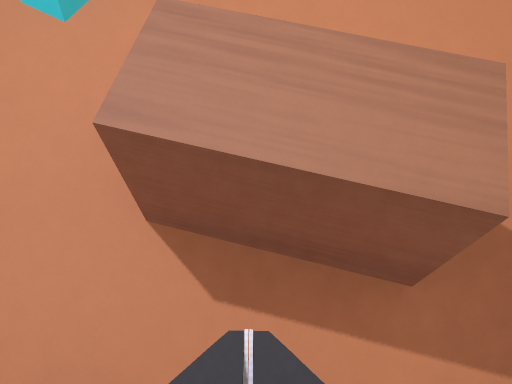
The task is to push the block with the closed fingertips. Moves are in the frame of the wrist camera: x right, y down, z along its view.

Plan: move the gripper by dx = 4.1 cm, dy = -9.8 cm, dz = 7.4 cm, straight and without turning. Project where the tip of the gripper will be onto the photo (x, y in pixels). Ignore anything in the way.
[338, 74]

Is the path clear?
No.

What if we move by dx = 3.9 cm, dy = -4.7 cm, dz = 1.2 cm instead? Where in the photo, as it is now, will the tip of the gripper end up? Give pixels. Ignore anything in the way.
[373, 181]

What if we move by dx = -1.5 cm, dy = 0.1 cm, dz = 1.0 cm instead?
[202, 333]

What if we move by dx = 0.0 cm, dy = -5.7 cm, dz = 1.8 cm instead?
[249, 152]

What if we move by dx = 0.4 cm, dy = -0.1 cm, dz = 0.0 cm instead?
[261, 341]
